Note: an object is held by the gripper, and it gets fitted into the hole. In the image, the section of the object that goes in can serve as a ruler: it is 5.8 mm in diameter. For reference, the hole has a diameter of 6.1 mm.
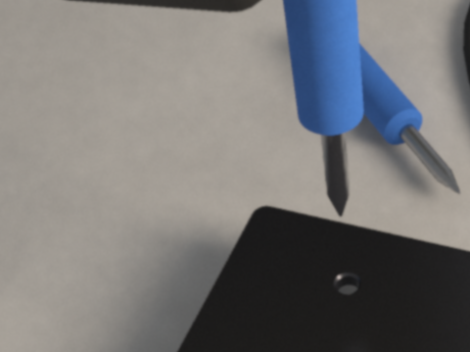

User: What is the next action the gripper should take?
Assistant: It's lined up and straight, so slide it straight in.
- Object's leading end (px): (340, 215)
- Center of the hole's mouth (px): (347, 283)
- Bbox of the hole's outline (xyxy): [336, 274, 358, 292]
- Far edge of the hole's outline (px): (346, 274)
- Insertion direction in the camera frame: [0.01, 0.66, 0.75]
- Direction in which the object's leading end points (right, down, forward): [0.01, 0.66, 0.75]
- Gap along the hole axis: 28 mm
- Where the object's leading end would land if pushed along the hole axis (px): (347, 283)
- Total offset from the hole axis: 0 mm
